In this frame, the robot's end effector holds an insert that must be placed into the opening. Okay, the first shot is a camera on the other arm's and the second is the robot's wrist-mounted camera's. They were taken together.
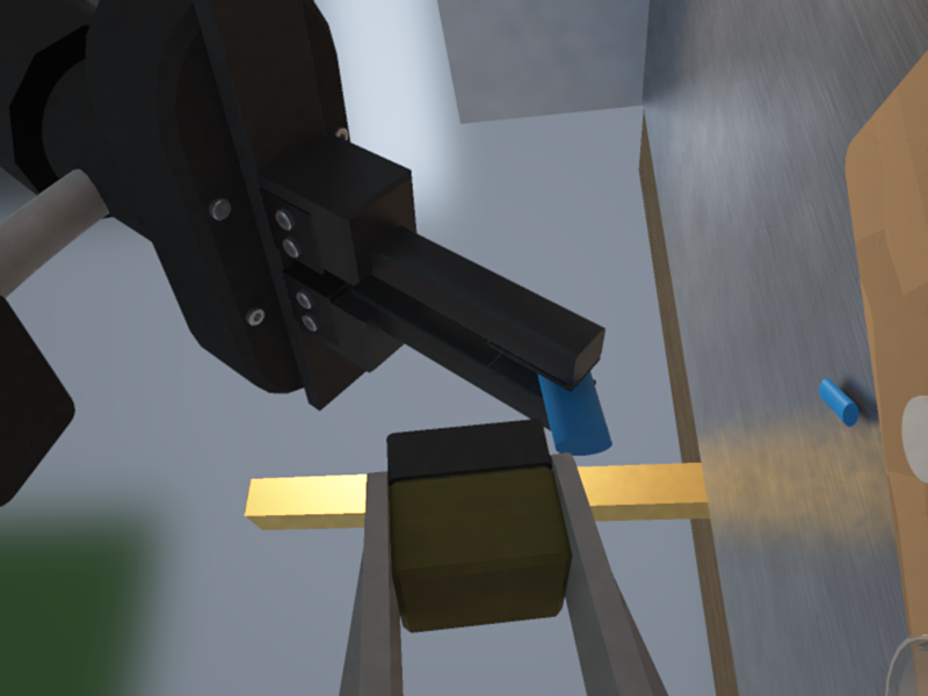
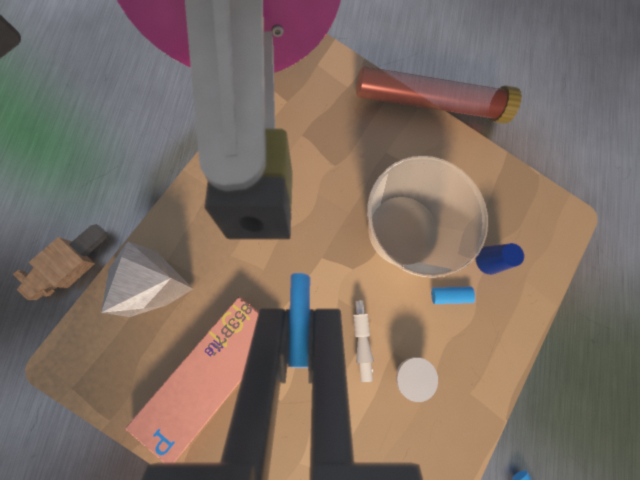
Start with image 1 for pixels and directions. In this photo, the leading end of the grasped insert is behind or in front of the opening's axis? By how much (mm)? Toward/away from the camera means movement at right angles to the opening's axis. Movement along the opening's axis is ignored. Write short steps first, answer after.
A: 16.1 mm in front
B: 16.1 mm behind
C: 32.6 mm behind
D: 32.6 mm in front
Image 1: tip at (583, 446), opening at (466, 461)
Image 2: tip at (300, 276), opening at (251, 224)
Let g be the gap along the axis, d the offset away from image 1's camera, and s the offset to the right in image 1
s ≈ 21.1 mm
In image 1 it looks 0.1 mm out along the axis: 0.83 g - 0.55 d + 0.06 s = 0.1
In image 2 it looks 17.2 mm across the axis (right is positive): 1.0 d + 0.05 s = 17.2
Solving: g = 9.3 mm, d = 16.1 mm
Answer: B
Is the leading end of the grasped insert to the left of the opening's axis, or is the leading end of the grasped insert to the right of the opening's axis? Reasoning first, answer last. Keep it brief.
Tip at (583, 446), opening at (466, 461)
Gap along the axis ≈ 9.4 mm
Pushed straight in, it lands at (595, 488)
Its miss has a component of 121.1 px to the right
Scale that way ≈ 5.73 px/mm
Offset = 121.1 / 5.73 = 21.1 mm
Answer: Right
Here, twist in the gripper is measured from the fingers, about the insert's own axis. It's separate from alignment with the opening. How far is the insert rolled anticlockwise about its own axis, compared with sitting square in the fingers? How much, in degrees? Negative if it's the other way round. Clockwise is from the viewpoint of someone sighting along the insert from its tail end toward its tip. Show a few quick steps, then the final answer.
Across its tip, its midline runs from (555, 447) to (611, 445)
Square in the fingers, that would run from (555, 449) to (612, 443)
So it's rolled about 6° anticlockwise
Answer: 6
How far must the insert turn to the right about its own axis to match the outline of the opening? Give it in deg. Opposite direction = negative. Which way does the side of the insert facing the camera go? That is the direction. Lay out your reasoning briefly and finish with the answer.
Across its tip, its midline runs from (555, 447) to (611, 445)
Matched to the opening, that would run from (555, 449) to (612, 443)
So it's rolled about 6° to the right
Answer: -6
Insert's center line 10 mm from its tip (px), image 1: (573, 405)
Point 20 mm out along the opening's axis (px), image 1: (454, 372)
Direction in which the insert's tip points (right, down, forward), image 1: [0.11, 0.73, -0.68]
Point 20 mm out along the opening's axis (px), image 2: (246, 294)
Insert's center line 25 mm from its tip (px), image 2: (299, 355)
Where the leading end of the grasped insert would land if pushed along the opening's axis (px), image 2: (301, 250)
